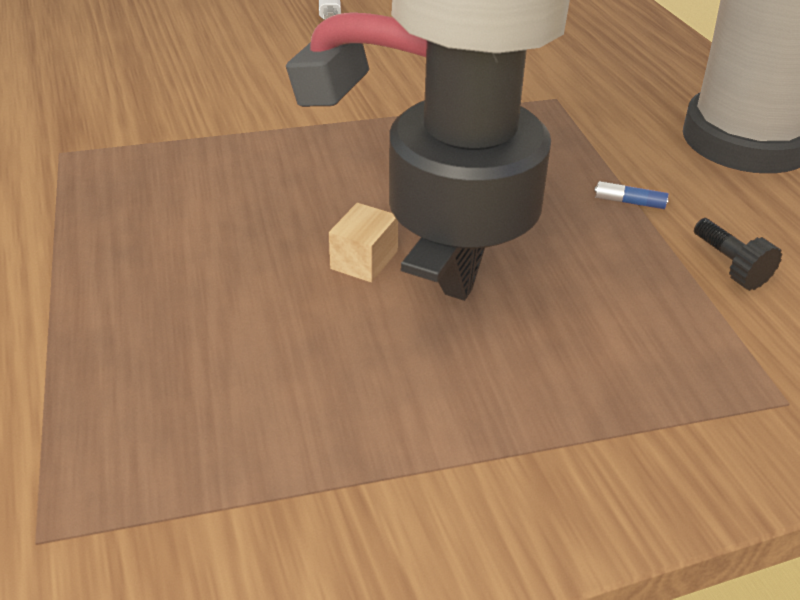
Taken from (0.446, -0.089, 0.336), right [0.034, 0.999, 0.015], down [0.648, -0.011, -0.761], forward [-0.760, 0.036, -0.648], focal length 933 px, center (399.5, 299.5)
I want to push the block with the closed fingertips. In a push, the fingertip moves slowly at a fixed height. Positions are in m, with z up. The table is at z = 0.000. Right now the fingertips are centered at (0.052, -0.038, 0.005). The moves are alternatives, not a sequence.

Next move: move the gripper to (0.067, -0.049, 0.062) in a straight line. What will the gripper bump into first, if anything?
Nothing

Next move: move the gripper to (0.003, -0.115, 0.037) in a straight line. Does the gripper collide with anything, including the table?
Yes.

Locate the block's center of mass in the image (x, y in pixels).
(364, 241)
